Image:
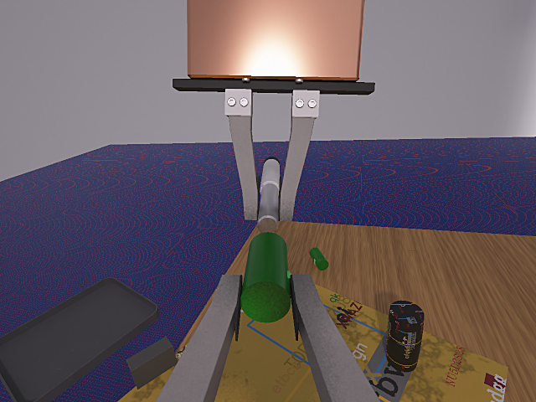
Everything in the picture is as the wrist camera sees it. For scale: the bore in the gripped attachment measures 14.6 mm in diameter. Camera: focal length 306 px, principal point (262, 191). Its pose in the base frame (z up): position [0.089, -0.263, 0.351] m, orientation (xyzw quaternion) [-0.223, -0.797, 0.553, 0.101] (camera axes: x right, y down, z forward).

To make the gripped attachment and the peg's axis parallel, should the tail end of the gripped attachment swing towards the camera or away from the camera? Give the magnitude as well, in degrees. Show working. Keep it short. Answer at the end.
Leading end at (268, 248)
30 mm back along its center line: (266, 281)
If it were straight, that would be at (266, 282)
The difference has a component of 0.9 px towards the camera
At about 1.71 px/mm, that's 0.9 / 1.71 = 0.5 mm
Its tail end leans asin(0.5 / 30) = 1° that way, so its leading end points away from the camera
Final answer: 1° away

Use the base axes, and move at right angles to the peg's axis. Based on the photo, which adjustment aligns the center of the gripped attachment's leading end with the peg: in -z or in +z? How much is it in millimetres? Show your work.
Move right ≈ -1.1 mm, along [-0.85, 0.51, -0.13]
Move away from the camera ≈ -0.9 mm, along [0.12, -0.05, -0.99]
z: -1.1 × -0.13 + -0.9 × -0.99 = 1.0 mm
Final answer: 1.0 mm +z

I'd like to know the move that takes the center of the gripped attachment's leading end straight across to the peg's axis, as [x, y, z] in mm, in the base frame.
[0.8, -0.5, 1.1]

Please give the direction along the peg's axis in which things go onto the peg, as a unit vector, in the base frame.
[-0.51, -0.86, -0.02]

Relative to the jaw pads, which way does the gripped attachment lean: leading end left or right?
Right

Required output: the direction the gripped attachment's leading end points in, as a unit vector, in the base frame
[-0.51, -0.86, -0.03]

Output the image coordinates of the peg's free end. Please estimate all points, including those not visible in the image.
(267, 225)

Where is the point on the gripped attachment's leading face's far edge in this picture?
(267, 265)

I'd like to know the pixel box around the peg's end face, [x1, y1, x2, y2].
[258, 217, 276, 233]

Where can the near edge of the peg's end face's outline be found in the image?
(268, 217)

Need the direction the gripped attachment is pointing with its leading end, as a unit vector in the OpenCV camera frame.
[0.04, -0.34, 0.94]

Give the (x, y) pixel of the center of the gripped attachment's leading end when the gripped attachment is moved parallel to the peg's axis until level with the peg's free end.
(269, 227)

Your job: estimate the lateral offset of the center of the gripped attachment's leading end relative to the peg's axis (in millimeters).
1.4
